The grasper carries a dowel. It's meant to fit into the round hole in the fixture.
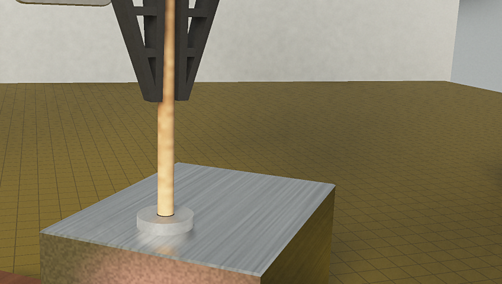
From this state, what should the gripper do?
It's lined up and straight, so guide it straight in.
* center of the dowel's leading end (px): (165, 213)
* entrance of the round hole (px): (165, 213)
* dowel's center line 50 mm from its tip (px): (166, 18)
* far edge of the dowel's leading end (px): (165, 210)
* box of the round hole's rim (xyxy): [157, 210, 174, 216]
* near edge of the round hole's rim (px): (165, 216)
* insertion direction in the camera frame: [-0.04, 0.97, 0.23]
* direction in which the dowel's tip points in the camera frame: [-0.04, 0.97, 0.22]

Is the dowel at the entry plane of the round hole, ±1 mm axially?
yes
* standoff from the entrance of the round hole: 0.2 mm
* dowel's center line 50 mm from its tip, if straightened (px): (167, 18)
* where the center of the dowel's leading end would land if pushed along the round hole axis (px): (165, 213)
